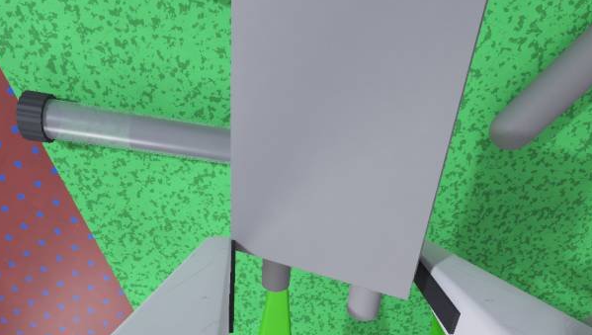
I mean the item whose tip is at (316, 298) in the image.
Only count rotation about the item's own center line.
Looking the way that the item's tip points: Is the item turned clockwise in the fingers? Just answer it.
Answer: yes
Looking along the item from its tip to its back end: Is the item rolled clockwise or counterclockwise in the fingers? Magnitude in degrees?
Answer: counterclockwise, 29°
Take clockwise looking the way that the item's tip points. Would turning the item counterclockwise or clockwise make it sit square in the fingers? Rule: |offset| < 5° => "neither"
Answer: counterclockwise
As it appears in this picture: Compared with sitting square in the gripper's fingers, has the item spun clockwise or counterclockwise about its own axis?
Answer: clockwise
